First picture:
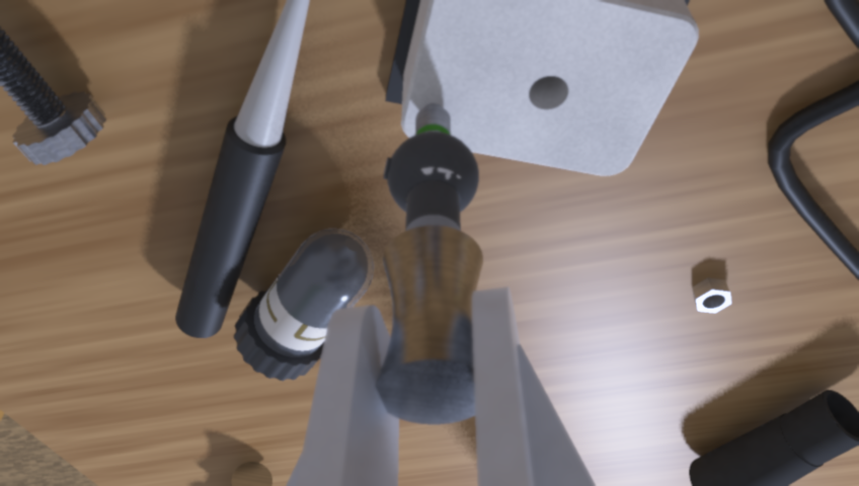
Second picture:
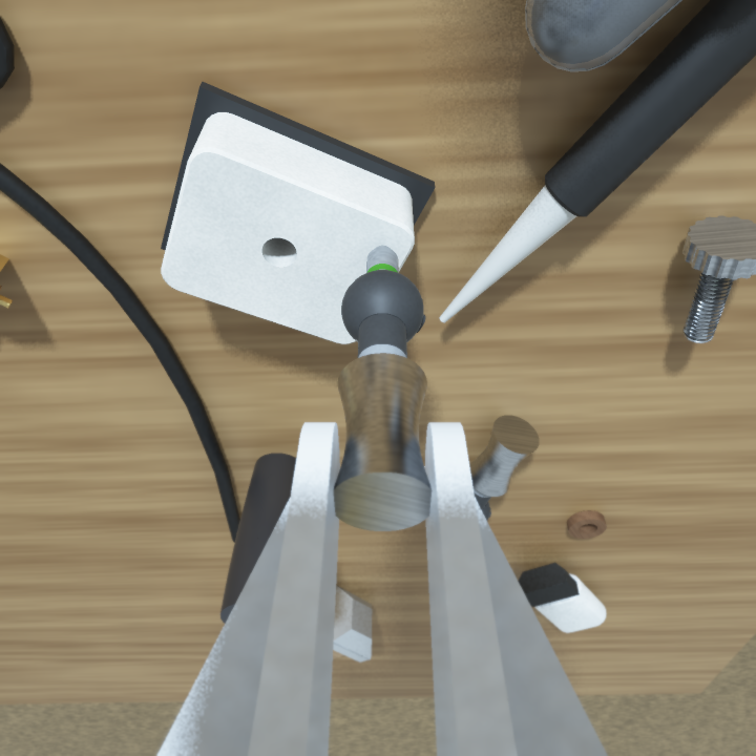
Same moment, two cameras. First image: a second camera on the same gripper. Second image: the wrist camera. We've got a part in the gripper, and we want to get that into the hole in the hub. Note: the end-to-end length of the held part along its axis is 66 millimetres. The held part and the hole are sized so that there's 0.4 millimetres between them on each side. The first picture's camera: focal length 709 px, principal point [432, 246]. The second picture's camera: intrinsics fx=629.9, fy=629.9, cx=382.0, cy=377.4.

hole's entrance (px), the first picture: [548, 93]
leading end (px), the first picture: [433, 112]
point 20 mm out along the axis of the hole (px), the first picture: [561, 156]
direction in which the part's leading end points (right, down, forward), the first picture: [0.00, -0.71, 0.70]
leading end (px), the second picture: [382, 253]
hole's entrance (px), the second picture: [279, 252]
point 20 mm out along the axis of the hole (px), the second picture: [268, 309]
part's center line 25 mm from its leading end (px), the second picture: [382, 326]
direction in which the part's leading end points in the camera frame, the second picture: [0.00, -0.71, 0.70]
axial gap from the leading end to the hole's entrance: 0.1 mm
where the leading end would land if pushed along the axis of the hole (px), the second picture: [382, 253]
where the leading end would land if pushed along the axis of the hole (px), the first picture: [433, 112]

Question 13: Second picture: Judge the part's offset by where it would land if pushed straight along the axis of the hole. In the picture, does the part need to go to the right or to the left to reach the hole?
It needs to go to the left.

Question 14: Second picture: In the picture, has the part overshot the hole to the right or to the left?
It has overshot to the right.
